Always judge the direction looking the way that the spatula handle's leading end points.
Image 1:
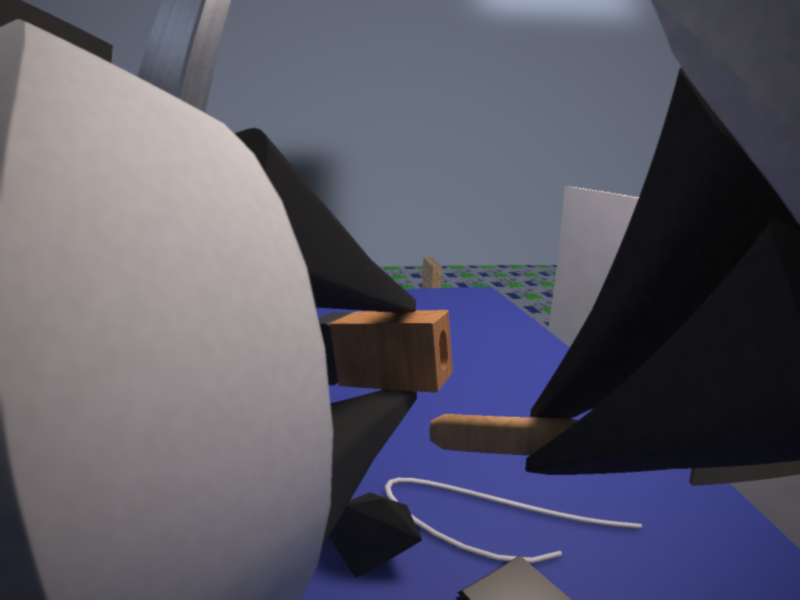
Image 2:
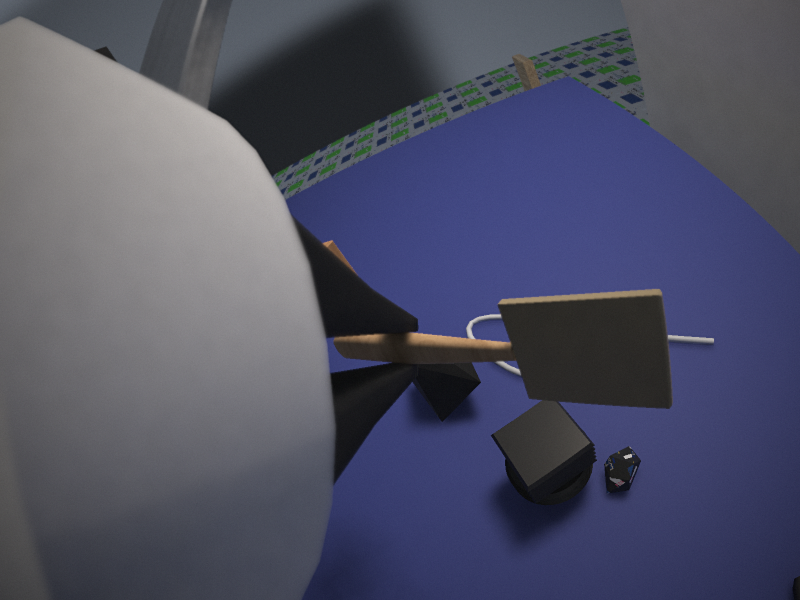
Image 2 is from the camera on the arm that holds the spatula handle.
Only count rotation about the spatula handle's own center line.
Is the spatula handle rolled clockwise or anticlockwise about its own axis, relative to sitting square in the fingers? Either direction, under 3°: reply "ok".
Anticlockwise
